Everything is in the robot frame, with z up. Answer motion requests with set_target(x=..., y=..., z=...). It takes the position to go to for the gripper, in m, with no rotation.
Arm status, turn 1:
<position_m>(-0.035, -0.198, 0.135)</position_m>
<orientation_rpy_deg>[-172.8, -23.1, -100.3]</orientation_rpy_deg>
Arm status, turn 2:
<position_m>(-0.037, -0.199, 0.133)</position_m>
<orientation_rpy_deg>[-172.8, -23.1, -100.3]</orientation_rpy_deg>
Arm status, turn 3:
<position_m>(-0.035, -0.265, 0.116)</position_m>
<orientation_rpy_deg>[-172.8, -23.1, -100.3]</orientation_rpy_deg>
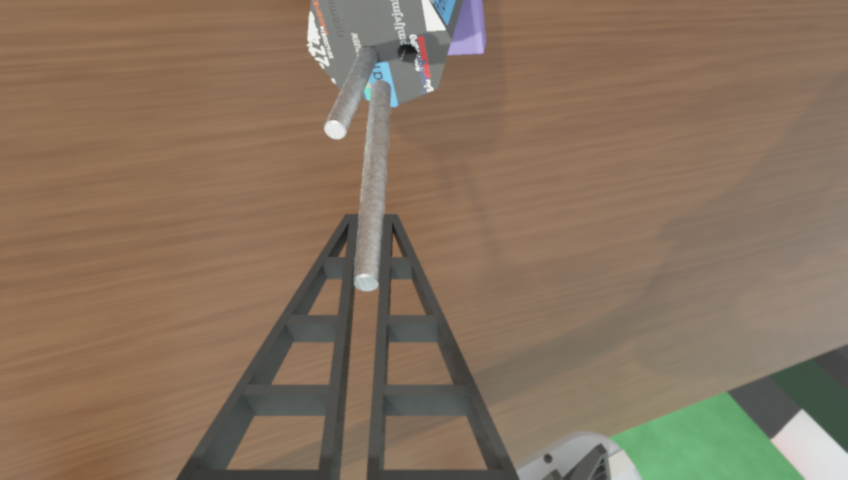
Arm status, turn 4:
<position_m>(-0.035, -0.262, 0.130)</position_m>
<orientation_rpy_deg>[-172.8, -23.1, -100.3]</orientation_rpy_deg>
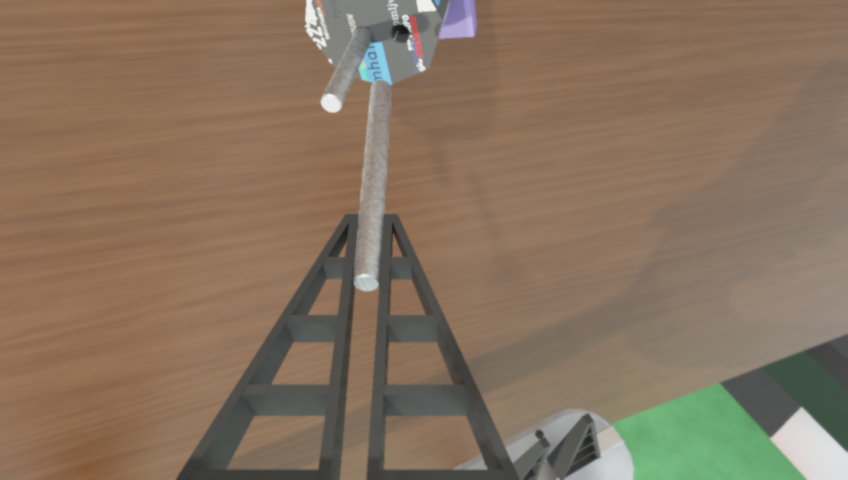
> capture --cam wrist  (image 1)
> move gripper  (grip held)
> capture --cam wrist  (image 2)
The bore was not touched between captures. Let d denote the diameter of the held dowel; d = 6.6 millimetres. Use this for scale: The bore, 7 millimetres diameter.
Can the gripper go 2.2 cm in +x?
set_target(x=-0.013, y=-0.262, z=0.130)

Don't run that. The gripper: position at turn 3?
(-0.035, -0.265, 0.116)
